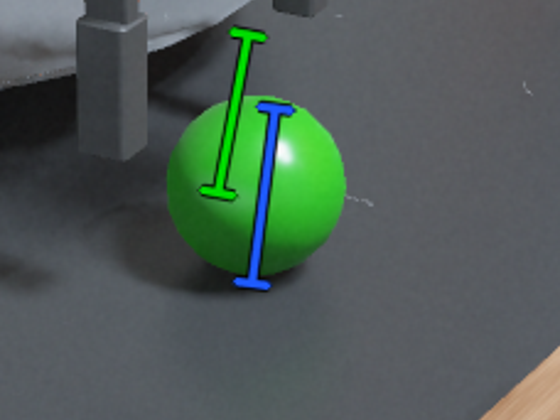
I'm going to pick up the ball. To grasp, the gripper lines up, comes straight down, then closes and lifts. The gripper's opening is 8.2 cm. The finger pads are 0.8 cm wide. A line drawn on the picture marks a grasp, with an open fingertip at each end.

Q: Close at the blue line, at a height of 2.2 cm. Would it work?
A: Yes
